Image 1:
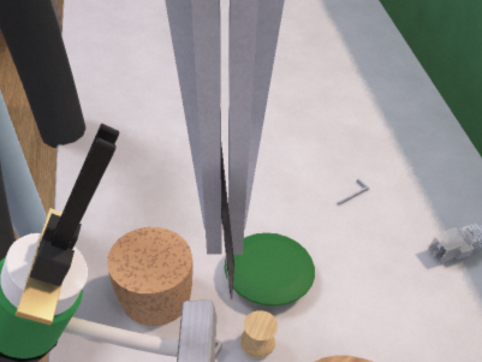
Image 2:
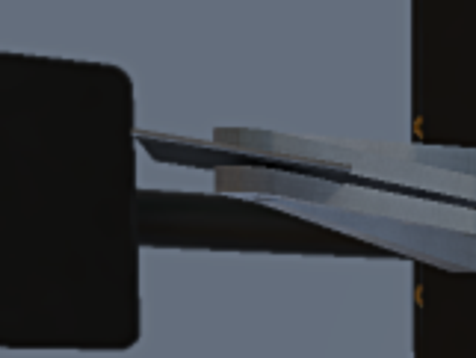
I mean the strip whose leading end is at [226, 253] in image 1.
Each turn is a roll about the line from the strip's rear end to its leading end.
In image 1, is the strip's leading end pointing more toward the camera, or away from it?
Away
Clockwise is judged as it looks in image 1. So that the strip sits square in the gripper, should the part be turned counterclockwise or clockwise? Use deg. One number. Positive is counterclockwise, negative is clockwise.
-6
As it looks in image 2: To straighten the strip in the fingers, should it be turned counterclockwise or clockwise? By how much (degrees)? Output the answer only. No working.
6 degrees counterclockwise
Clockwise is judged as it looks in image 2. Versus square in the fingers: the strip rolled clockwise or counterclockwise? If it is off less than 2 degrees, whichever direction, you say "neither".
Clockwise
